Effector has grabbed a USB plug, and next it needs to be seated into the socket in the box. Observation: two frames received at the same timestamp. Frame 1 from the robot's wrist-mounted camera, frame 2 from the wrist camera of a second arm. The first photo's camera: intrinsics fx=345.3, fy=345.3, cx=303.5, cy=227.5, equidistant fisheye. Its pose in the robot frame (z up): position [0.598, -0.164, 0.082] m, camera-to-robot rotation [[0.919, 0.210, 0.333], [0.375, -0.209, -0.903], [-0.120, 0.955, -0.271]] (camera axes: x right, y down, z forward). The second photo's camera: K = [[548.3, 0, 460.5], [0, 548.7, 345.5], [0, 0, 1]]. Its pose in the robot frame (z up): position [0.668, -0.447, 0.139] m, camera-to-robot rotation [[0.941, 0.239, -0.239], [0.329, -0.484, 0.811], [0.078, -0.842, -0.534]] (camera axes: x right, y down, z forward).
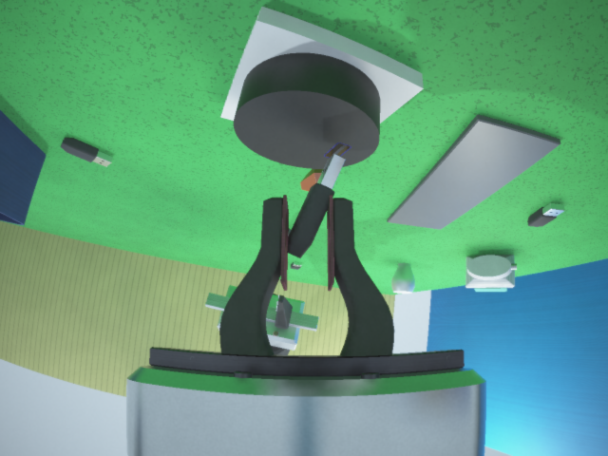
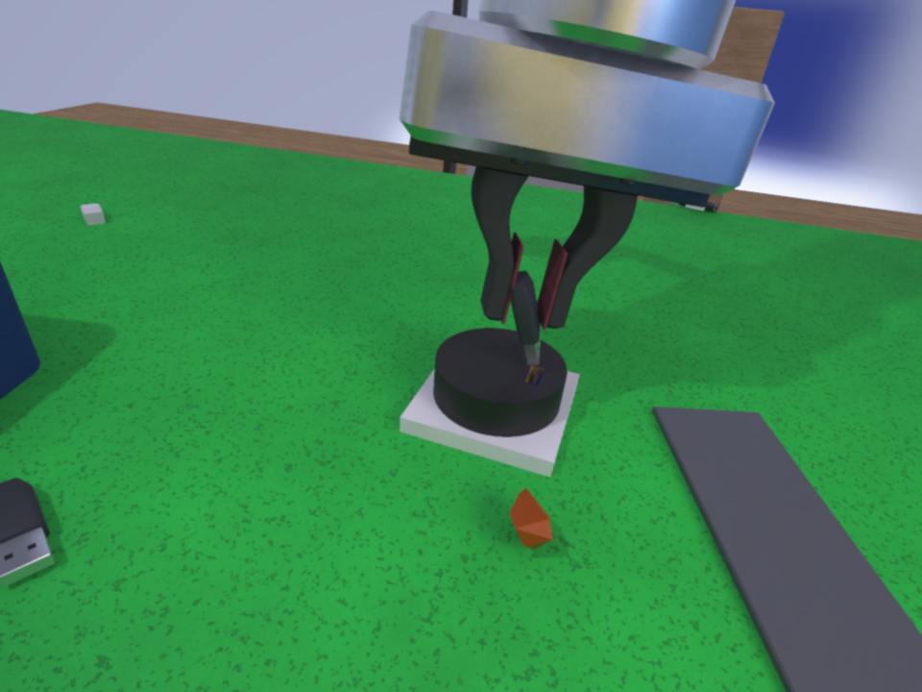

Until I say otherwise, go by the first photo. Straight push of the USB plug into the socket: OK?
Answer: Not yet. Swing the USB plug's rear end 18 deg to the right and 11 deg nearer to the camera, pivoting on its tip. Roll it 11 deg clockwise, as seen from its rear end. Move the USB plug 5.3 mm further from the camera. Then push it straight in.
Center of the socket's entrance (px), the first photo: (337, 151)
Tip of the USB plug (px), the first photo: (336, 159)
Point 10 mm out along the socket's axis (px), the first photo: (335, 174)
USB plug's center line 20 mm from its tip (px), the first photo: (313, 209)
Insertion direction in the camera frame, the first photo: [0.12, -0.95, 0.27]
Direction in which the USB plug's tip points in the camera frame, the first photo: [0.41, -0.91, 0.05]
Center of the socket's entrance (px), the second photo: (534, 374)
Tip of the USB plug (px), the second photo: (534, 353)
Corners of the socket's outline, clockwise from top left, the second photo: (531, 365), (544, 368), (537, 385), (524, 381)
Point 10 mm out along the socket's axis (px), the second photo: (538, 353)
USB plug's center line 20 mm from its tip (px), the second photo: (527, 316)
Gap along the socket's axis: 6.3 mm
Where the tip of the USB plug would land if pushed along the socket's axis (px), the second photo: (531, 366)
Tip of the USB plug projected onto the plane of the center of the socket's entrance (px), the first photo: (337, 144)
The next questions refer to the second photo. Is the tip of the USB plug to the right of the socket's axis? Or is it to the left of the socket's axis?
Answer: Left
